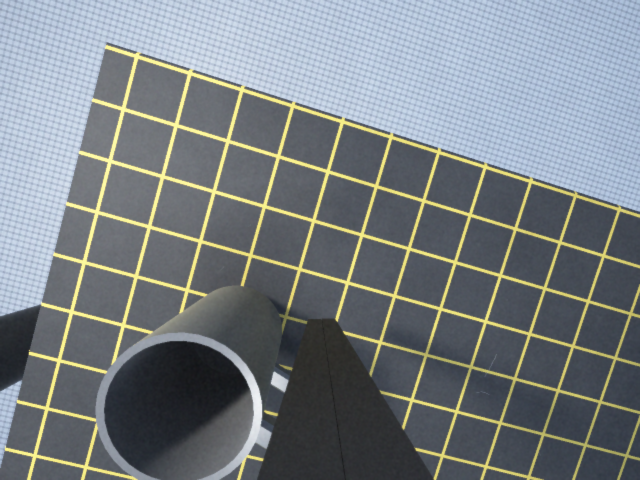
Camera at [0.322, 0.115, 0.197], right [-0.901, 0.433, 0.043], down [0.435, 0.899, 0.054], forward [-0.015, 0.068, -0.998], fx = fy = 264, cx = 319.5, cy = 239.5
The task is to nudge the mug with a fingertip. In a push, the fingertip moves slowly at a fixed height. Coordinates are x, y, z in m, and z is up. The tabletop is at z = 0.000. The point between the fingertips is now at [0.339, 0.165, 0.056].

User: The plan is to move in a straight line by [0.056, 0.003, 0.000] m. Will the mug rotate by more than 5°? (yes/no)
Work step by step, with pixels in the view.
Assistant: The push goes from [321, 323] to [230, 373].
In the view, it goes mostly left.
The center of mass is at [227, 361]. Projected to the push's height, it's at [217, 378].
The push's line passes through the center of mass.
Pushing left, through the center of mass, slides it with almost no turn.
Answer: no

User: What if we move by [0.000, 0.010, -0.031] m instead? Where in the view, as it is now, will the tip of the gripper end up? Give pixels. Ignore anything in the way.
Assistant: [326, 319]

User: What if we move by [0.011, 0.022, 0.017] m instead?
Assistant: [322, 386]
